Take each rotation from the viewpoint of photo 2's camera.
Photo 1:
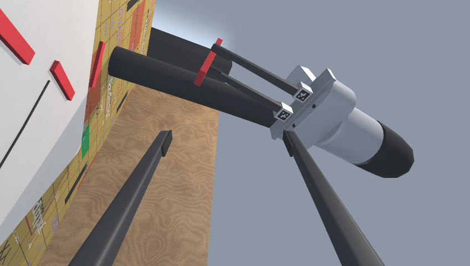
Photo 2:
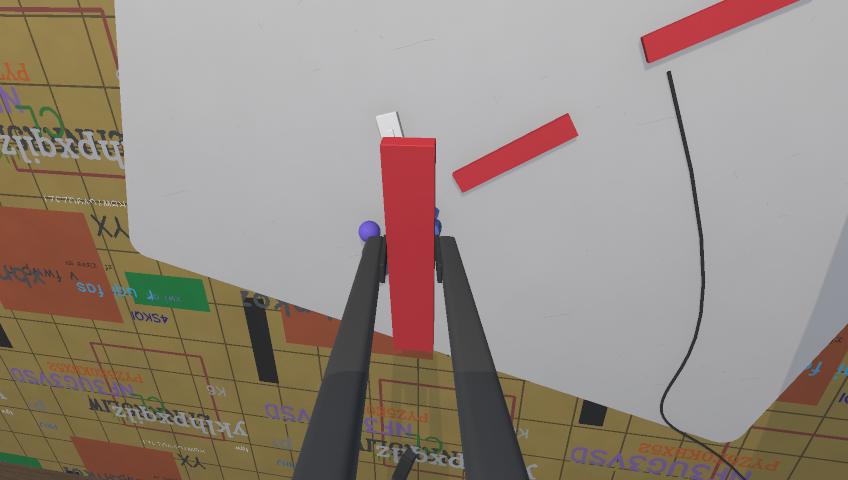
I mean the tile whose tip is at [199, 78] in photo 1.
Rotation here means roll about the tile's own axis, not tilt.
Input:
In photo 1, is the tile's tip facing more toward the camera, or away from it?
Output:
toward
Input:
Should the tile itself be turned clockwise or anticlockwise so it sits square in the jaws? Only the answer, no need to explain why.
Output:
anticlockwise
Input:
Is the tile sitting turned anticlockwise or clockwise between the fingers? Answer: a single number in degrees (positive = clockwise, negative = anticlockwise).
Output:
+6
